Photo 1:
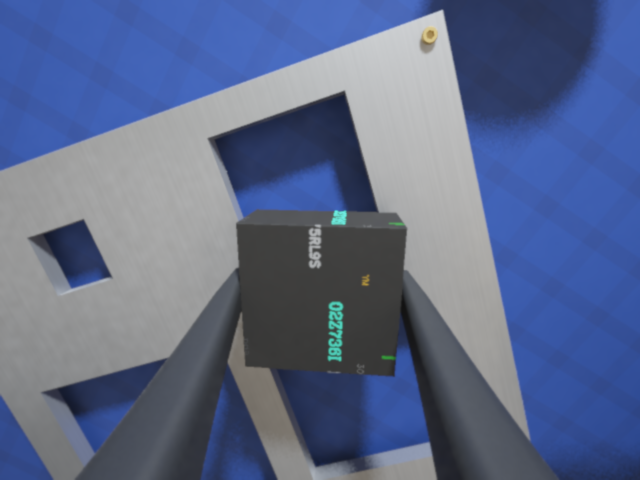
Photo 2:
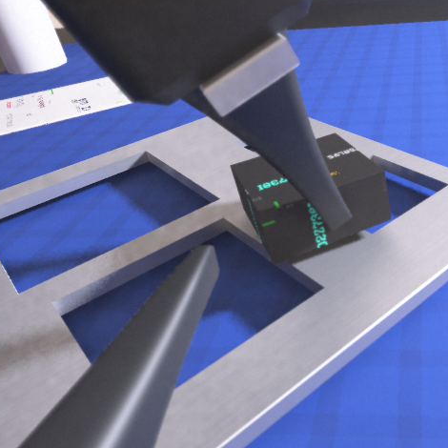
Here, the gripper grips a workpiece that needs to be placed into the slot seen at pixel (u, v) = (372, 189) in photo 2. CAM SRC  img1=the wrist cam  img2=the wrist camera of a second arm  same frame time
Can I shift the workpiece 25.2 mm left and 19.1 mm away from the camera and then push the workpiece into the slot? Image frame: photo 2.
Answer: No. That move goes the wrong way. Tilt the workpiece's rear end 3 degrees right and 2 degrees towards the camera, pivoting on its leading end. Twist it 18 degrees counterclockwise, as seen from its rear end. Move the workpiece 25.2 mm right and 19.1 mm away from the camera. Then push it straight in.
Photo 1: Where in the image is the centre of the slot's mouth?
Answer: (297, 185)
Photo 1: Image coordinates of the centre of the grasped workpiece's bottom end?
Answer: (324, 275)
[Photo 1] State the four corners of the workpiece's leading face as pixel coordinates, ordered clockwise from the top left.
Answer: (257, 209), (396, 212), (387, 337), (262, 330)
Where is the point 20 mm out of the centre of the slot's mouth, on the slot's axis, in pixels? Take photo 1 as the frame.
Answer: (290, 191)
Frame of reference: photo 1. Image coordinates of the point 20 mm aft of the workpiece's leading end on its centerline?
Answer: (319, 302)
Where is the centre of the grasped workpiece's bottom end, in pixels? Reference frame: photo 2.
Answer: (313, 214)
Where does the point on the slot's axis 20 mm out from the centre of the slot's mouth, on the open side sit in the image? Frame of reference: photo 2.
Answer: (368, 147)
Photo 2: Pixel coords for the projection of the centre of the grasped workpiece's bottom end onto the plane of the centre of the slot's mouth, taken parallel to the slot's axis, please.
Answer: (314, 221)
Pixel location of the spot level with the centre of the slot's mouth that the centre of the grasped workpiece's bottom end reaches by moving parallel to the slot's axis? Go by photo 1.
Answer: (324, 272)
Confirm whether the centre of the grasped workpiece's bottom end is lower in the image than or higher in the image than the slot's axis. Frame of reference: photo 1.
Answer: Lower
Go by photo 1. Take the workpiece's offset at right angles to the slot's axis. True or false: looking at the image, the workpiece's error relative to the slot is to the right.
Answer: True
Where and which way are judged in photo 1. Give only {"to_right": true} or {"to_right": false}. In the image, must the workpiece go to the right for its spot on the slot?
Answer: {"to_right": false}
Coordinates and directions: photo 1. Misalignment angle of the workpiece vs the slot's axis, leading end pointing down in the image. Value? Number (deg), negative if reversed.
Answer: -2
